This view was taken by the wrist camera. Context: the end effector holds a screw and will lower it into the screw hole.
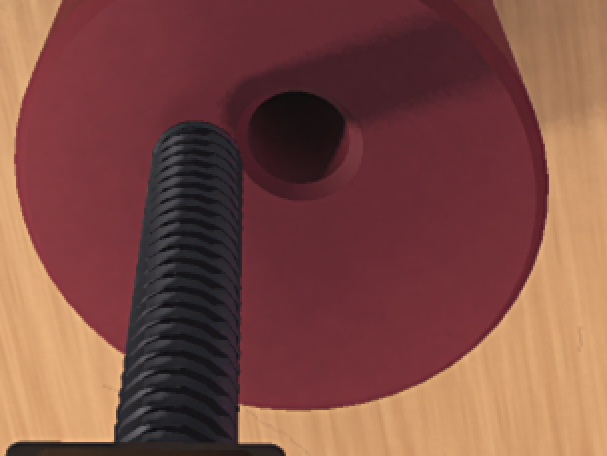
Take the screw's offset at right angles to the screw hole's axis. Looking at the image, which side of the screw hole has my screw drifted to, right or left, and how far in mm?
Left, 9 mm
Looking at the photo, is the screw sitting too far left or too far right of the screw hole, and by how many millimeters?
Too far left, 9 mm
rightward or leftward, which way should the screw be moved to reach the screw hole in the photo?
rightward
